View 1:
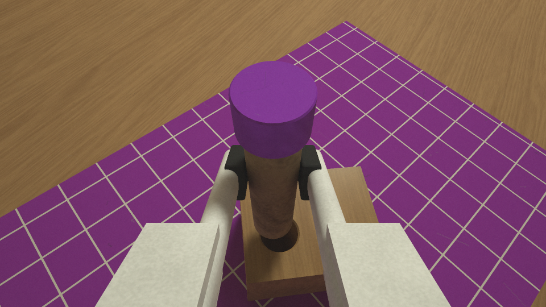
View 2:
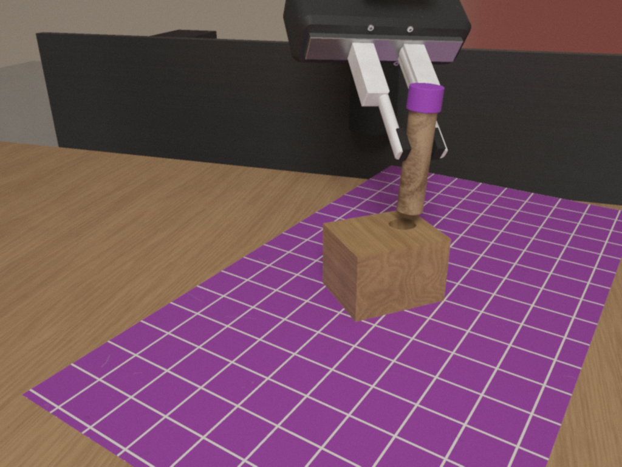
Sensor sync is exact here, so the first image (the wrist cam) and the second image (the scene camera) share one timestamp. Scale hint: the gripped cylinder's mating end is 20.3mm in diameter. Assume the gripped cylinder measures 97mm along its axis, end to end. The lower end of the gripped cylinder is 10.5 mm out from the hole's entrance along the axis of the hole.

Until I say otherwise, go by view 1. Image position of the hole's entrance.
(279,232)
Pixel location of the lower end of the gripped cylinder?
(273,221)
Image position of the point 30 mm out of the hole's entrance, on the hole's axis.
(284,211)
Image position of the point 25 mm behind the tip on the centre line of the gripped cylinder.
(273,201)
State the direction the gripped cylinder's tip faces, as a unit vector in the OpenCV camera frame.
[0.00, 0.55, 0.83]
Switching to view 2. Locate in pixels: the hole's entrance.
(402,223)
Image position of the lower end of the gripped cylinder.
(409,212)
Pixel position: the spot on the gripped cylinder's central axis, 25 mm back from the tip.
(413,181)
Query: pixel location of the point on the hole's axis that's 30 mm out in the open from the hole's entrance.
(404,188)
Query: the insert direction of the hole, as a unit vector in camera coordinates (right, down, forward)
[0.00, 0.90, 0.43]
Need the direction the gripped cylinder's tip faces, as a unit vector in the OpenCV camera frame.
[-0.05, 0.90, 0.43]
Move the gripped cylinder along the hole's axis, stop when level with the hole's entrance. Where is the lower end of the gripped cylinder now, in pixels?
(408,224)
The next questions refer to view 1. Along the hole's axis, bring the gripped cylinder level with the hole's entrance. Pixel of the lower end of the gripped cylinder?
(271,228)
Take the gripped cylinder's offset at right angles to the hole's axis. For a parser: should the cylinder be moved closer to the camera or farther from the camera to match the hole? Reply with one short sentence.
It should be moved closer to the camera.
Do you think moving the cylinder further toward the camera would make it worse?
No
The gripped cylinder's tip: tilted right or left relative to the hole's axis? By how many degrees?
3° right
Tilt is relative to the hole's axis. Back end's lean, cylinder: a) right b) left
b
